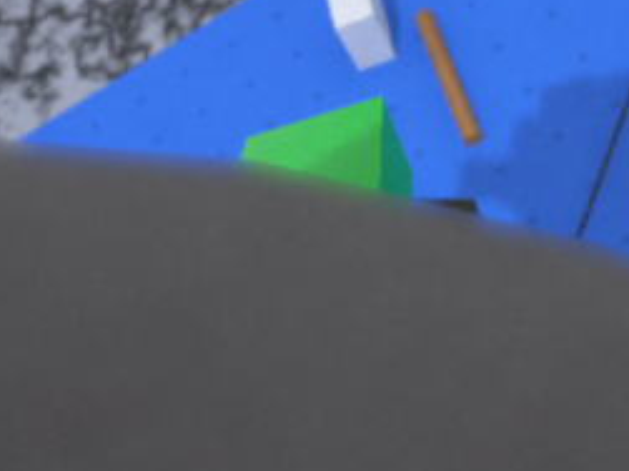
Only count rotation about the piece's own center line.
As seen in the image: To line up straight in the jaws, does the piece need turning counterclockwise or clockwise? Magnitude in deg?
Clockwise, 18°

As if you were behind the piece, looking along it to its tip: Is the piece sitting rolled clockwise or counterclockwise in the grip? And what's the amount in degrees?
Counterclockwise, 18°

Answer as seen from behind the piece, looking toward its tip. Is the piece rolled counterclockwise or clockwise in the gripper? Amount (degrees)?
Counterclockwise, 18°

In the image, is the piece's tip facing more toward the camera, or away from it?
Away

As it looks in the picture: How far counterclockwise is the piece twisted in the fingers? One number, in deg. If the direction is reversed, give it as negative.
+18
